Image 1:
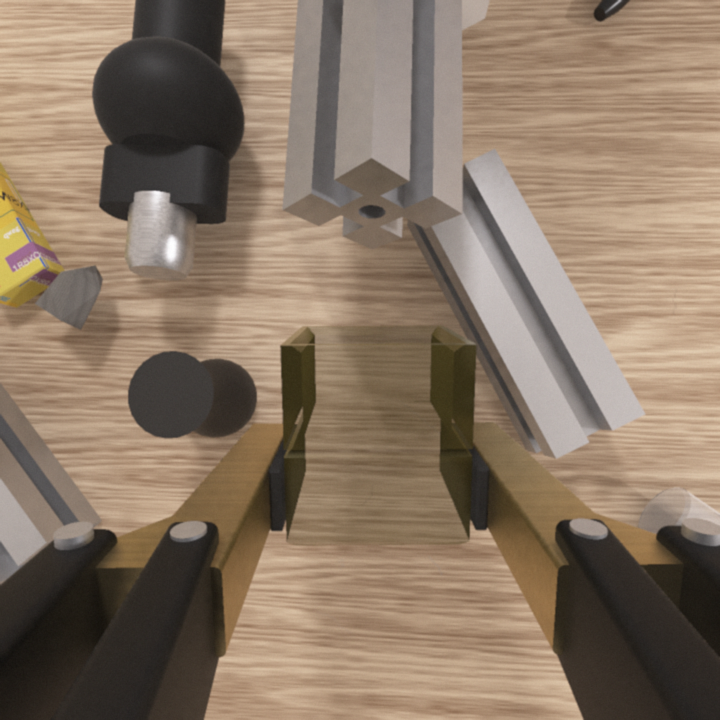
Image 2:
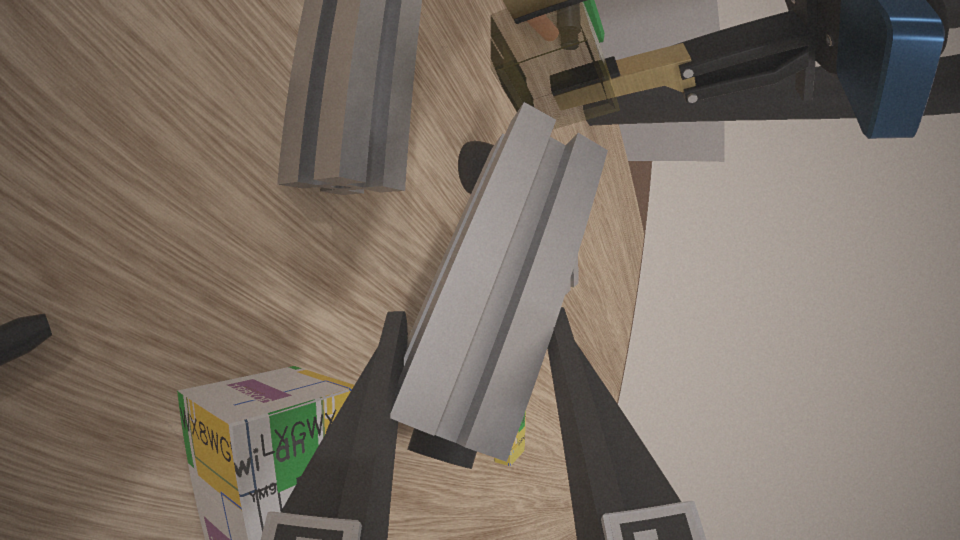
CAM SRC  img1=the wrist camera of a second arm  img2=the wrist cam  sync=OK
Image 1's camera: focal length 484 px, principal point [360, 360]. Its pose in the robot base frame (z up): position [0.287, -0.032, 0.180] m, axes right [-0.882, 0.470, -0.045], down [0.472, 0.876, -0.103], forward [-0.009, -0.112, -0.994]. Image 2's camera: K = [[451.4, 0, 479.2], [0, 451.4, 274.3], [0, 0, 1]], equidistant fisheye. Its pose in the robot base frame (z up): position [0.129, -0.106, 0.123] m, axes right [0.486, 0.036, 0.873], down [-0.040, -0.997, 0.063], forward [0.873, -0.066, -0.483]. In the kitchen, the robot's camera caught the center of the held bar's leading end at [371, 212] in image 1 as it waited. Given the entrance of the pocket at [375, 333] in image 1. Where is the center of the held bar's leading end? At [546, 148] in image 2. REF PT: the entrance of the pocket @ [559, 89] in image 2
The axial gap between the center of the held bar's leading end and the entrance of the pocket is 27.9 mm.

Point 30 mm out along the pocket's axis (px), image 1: [375, 197]
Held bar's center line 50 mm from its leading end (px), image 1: [378, 30]
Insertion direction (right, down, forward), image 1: [0.00, 0.99, 0.17]
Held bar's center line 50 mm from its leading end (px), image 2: [495, 282]
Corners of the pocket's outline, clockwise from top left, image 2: [503, 72], [585, 44], [609, 106], [535, 128]
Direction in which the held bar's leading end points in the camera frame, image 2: [0.35, -0.87, 0.33]
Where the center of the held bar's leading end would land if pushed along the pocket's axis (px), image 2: [540, 96]
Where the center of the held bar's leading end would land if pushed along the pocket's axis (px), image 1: [372, 330]
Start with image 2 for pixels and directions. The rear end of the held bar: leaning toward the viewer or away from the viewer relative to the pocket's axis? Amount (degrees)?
Away, 3°
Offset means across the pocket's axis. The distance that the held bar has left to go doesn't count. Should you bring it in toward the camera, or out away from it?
In toward the camera
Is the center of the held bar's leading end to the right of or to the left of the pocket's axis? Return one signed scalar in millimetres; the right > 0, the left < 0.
-7
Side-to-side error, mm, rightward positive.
-7 mm
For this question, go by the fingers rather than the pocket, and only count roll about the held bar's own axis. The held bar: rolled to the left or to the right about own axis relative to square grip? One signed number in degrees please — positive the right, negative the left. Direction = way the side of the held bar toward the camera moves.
+19
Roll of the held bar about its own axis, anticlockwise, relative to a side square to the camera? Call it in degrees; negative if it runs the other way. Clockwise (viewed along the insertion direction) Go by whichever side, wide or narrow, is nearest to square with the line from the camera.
-13
